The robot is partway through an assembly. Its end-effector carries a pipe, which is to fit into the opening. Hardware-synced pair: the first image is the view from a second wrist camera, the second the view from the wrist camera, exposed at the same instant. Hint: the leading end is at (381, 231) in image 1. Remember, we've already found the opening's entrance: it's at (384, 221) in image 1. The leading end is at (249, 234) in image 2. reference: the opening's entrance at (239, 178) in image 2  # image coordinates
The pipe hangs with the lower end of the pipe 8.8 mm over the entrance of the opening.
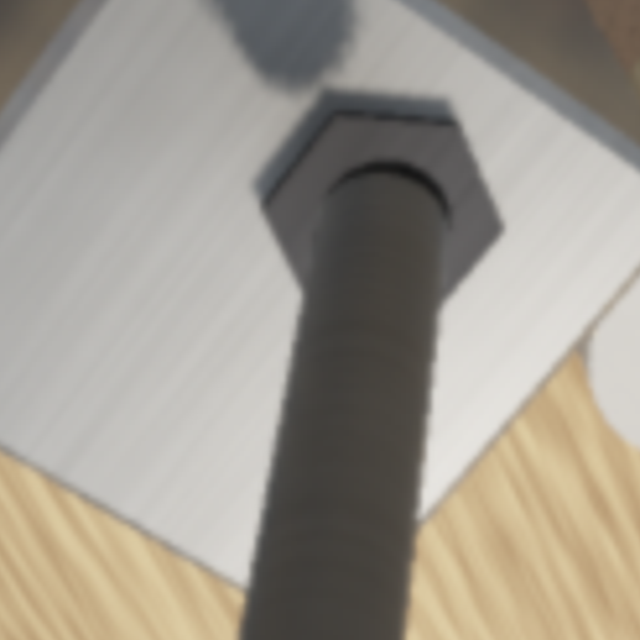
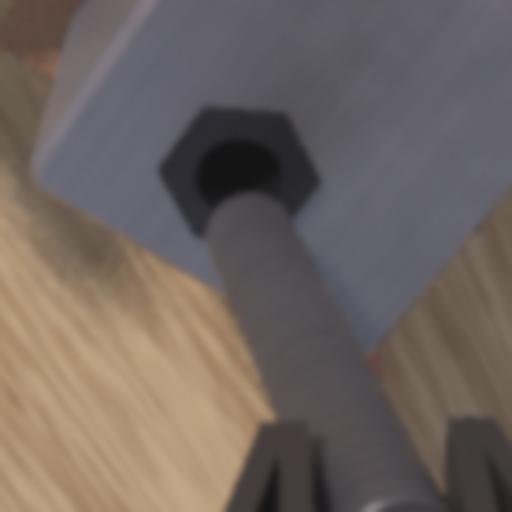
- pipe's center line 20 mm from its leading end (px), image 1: (360, 381)
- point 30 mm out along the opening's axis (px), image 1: (427, 397)
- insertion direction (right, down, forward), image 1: [-0.02, -0.51, 0.86]
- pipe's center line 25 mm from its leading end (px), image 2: (288, 318)
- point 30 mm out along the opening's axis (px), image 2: (236, 305)
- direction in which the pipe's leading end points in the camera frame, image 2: [-0.19, -0.38, 0.90]
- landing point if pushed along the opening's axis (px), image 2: (249, 200)
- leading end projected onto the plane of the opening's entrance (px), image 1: (370, 186)
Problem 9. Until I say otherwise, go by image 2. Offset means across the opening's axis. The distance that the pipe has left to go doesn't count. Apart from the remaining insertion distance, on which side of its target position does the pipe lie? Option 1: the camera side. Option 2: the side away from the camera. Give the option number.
2
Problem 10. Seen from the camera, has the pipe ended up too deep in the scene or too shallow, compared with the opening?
Too deep
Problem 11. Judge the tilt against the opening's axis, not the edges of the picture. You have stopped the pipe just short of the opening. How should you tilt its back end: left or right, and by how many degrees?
Left, 10°
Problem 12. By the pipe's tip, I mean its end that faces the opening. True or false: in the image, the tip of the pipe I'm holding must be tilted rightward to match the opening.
True
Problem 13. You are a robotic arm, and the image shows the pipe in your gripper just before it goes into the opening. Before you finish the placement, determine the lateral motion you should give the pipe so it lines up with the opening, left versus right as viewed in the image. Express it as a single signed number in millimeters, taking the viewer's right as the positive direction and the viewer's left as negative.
-1 mm
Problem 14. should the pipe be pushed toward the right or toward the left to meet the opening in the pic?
toward the left
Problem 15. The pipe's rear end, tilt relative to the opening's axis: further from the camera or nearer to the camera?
nearer
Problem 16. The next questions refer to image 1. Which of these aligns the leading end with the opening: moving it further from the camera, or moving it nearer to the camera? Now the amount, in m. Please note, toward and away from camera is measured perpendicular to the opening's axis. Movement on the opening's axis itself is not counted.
0.003 m further
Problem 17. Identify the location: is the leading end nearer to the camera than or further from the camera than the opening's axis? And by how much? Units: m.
0.003 m nearer
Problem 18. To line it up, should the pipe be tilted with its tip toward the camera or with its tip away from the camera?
Tilt it 5° with its tip away from the camera.
